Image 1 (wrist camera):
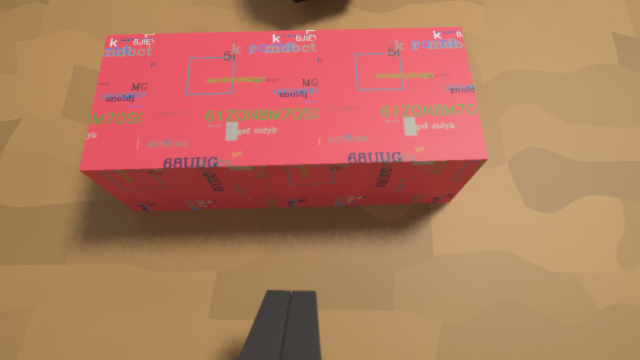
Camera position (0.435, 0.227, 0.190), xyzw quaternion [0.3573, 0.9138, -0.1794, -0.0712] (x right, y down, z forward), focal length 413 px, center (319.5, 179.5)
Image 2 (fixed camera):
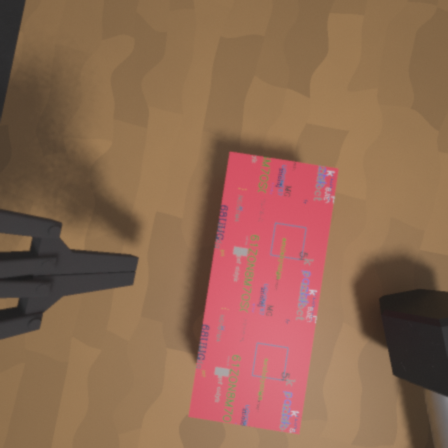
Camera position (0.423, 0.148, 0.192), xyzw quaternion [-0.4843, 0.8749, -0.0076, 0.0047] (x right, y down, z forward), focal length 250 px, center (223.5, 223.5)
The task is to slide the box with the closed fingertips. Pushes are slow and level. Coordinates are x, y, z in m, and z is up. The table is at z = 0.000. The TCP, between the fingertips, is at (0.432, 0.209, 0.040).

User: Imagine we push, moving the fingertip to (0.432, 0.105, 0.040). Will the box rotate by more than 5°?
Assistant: Yes
